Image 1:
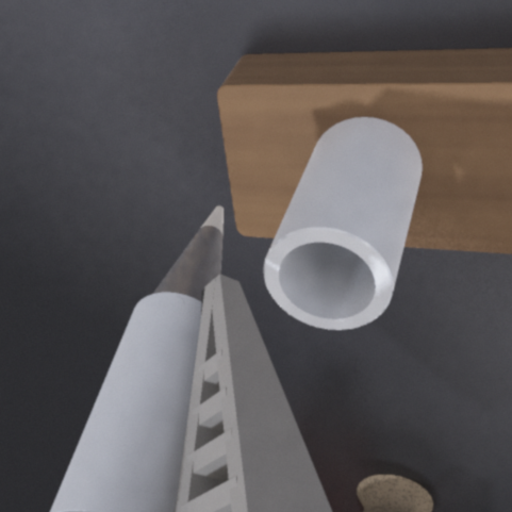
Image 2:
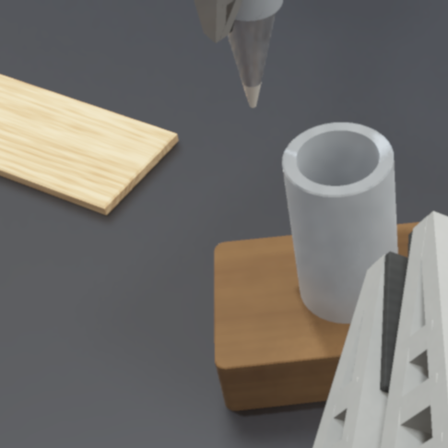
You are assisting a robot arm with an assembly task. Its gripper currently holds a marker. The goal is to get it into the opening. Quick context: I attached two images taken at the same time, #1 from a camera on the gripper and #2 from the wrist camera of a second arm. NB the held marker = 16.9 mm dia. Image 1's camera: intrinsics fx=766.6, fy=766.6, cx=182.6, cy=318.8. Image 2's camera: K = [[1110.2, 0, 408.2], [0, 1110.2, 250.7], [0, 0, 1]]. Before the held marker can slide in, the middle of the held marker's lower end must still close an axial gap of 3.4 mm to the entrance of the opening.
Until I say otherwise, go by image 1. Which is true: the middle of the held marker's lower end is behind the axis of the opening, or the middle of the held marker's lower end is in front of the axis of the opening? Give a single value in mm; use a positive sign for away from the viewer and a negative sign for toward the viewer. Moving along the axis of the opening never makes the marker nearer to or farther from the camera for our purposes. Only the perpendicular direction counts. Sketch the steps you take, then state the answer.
Image 1: leading end at (219, 209), opening at (326, 282)
Image 2: leading end at (252, 105), opening at (337, 157)
Let g be the gap along the axis, d the offset away from image 1's camera, and s the offset to the right in image 1
s ≈ -27.0 mm
In image 1 it looks -7.6 mm out along the axis: 0.65 g + 0.76 d + 0.09 s = -7.6
In image 2 it looks 15.5 mm out along the axis: 0.75 g - 0.61 d - 0.26 s = 15.5
Solving: g = 3.4 mm, d = -9.7 mm
Answer: -9.7
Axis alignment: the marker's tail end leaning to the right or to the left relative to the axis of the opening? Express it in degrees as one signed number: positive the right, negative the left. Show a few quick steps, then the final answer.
Leading end at (219, 209)
50 mm back along its center line: (154, 393)
If it were straight, that would be at (126, 376)
The difference has a component of 31.9 px to the right
At about 6.03 px/mm, that's 31.9 / 6.03 = 5.3 mm
Its tail end leans asin(5.3 / 50) = 6° that way, so its leading end points to the left
Answer: 6
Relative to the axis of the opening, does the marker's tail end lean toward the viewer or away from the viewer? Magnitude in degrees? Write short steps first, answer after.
If it were straight, the marker would be seen about 39° from end-on
It's seen about 40° from end-on
Its tail end leans 40 - 39 = 1° away from the viewer, so its leading end points toward the viewer
Answer: 1° away
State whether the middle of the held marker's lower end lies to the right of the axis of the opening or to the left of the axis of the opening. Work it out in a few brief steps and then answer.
Leading end at (219, 209), opening at (326, 282)
Gap along the axis ≈ 3.4 mm
Pushed straight in, it lands at (224, 200)
Its miss has a component of 125.8 px to the left
Scale that way ≈ 4.66 px/mm
Offset = 125.8 / 4.66 = 27.0 mm
Answer: Left
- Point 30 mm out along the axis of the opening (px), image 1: (292, 378)
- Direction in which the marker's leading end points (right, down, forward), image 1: [0.25, -0.71, 0.66]
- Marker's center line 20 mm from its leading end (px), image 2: (249, 45)
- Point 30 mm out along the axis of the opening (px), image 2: (329, 61)
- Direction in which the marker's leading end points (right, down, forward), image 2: [-0.07, 0.64, 0.76]
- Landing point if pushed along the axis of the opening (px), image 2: (254, 115)
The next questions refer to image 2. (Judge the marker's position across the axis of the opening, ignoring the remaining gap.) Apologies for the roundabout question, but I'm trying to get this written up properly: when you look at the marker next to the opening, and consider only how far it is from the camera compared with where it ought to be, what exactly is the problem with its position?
It's too far from the camera
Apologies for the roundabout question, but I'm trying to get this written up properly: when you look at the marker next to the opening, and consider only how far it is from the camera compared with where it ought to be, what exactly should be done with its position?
Move it closer to the camera
